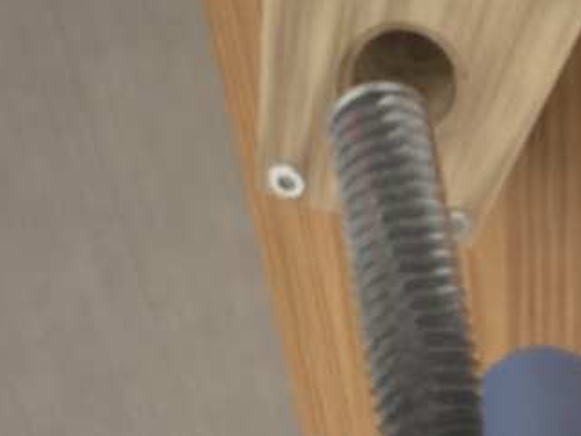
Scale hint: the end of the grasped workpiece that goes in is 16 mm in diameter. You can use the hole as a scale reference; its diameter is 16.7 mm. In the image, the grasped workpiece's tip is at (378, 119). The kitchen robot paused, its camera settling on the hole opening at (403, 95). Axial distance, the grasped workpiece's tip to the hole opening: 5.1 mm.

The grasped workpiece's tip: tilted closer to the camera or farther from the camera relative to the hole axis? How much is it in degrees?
Closer, 17°
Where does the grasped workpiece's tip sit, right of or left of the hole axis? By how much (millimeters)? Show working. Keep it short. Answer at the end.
Tip at (378, 119), hole at (403, 95)
Gap along the axis ≈ 5.1 mm
Pushed straight in, it lands at (381, 99)
Its miss has a component of 21.5 px left
Scale that way ≈ 6.53 px/mm
Offset = 21.5 / 6.53 = 3.3 mm
=> Left, 3.3 mm
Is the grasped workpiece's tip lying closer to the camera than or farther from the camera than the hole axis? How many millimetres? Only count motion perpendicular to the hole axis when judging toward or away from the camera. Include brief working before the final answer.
Tip at (378, 119), hole at (403, 95)
Gap along the axis ≈ 5.1 mm
Pushed straight in, it lands at (381, 99)
Its miss has a component of 8.7 px farther from the camera
Scale that way ≈ 6.29 px/mm
Offset = 8.7 / 6.29 = 1.4 mm
=> Farther, 1.4 mm
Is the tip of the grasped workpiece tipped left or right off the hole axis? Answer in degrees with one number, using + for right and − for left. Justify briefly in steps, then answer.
Tip at (378, 119)
30 mm back along its center line: (412, 304)
If it were straight, that would be at (358, 265)
The difference has a component of 60.0 px right
At about 7.63 px/mm, that's 60.0 / 7.63 = 7.9 mm
Its rear end leans asin(7.9 / 30) = 15° that way, so its tip points left
=> -15
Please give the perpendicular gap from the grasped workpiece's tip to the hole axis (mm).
3.6 mm
